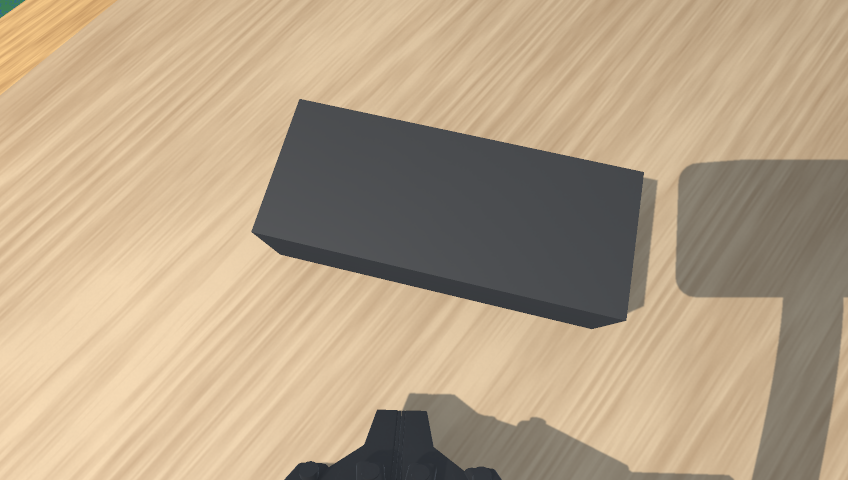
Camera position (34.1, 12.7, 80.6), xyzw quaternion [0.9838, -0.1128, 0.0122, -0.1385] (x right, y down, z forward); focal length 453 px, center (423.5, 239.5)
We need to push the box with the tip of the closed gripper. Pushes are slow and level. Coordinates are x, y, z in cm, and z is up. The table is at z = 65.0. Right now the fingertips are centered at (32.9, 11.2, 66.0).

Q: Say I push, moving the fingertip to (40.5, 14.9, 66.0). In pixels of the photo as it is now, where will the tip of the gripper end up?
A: (601, 257)

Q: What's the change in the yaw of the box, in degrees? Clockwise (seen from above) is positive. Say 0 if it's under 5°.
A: -22

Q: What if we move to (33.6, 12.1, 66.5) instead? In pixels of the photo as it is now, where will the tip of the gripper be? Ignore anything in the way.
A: (415, 393)

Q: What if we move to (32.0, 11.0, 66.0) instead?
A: (372, 442)
